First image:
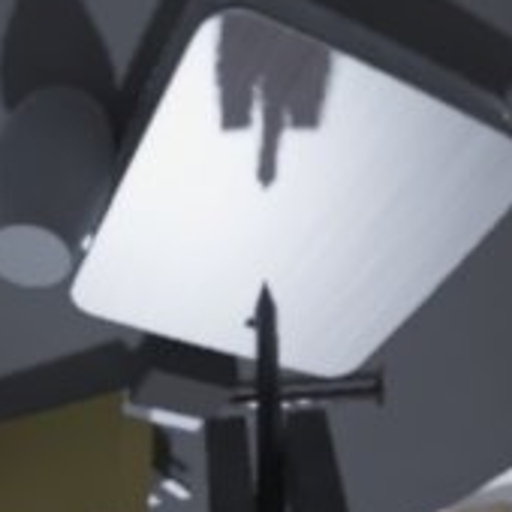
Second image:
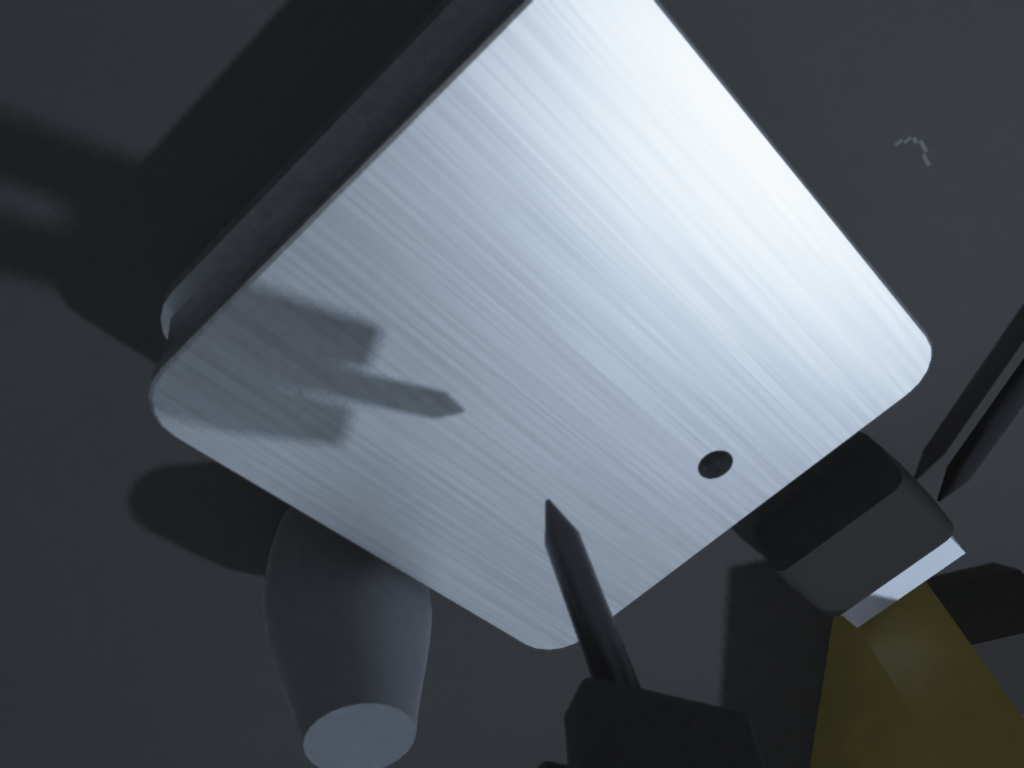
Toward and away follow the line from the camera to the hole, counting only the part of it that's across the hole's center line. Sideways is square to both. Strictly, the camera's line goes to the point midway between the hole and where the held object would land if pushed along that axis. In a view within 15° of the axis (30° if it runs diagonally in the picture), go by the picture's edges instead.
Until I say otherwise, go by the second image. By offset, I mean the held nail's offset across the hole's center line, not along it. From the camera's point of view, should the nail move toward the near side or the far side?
Toward the far side.
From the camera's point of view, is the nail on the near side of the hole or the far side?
The near side.
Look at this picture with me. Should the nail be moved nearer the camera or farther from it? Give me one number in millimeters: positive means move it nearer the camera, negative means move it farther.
-18.1 mm
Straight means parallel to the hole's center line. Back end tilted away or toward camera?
away
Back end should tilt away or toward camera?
toward
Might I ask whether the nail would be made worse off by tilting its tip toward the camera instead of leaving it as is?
Yes
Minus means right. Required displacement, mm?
-19.4 mm
